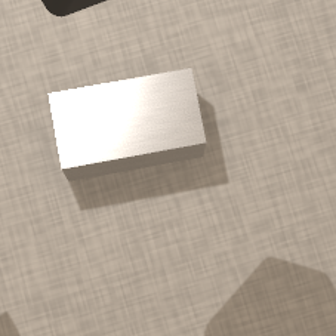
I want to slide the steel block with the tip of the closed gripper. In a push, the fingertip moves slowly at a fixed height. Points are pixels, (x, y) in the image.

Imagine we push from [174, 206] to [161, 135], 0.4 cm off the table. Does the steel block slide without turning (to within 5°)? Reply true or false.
false
